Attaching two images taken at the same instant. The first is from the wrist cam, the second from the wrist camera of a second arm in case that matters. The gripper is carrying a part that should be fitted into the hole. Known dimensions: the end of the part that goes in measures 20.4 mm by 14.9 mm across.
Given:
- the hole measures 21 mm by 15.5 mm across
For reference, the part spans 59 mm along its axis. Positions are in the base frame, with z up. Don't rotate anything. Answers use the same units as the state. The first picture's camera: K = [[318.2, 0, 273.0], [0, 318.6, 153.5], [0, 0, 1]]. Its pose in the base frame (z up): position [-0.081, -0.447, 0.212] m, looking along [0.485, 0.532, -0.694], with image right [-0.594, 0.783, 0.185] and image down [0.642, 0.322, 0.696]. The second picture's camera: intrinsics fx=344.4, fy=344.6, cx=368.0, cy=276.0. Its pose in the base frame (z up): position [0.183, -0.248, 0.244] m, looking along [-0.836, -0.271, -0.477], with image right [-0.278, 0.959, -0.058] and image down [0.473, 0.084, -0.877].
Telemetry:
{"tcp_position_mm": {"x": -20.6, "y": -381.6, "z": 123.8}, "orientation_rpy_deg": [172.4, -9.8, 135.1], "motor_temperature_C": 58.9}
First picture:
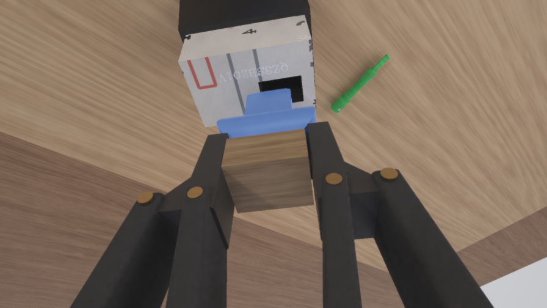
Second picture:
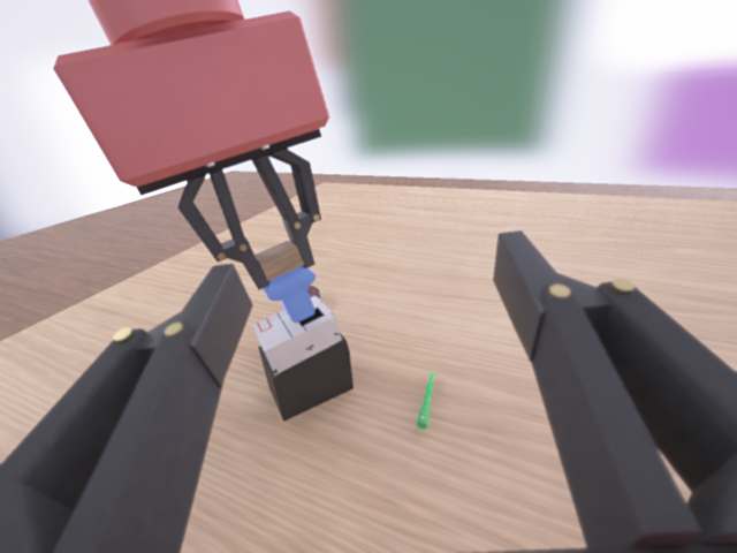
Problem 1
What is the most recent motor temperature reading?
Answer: 58.9 C
